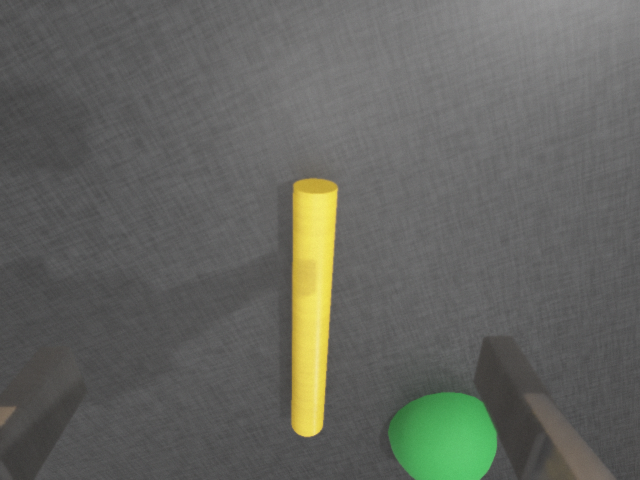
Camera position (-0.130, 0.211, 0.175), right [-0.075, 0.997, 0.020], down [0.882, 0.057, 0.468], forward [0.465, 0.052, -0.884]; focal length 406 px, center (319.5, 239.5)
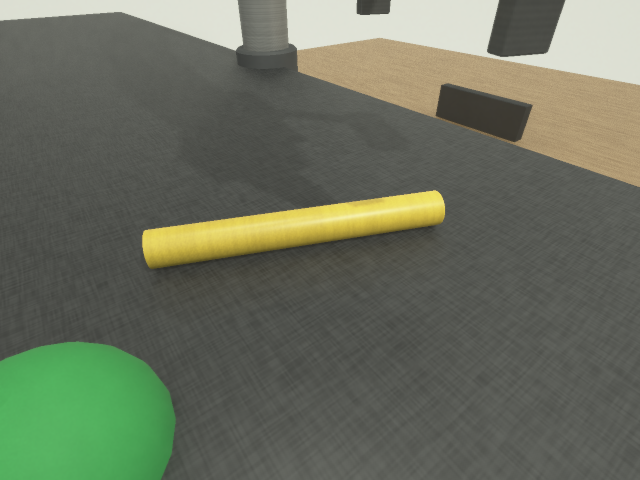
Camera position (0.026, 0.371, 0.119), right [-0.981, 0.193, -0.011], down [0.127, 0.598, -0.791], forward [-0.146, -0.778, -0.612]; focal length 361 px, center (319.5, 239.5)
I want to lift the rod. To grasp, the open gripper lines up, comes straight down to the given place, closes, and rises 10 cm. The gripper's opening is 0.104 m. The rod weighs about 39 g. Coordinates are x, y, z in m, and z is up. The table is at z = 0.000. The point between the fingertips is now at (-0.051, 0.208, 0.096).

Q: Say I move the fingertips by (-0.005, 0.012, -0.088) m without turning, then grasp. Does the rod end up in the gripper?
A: Yes

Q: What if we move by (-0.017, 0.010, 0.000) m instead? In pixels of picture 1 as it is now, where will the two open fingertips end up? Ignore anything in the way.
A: (109, 319) and (535, 309)

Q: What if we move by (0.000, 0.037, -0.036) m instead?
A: (243, 294) and (543, 287)

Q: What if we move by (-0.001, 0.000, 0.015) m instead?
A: (46, 413) and (502, 401)
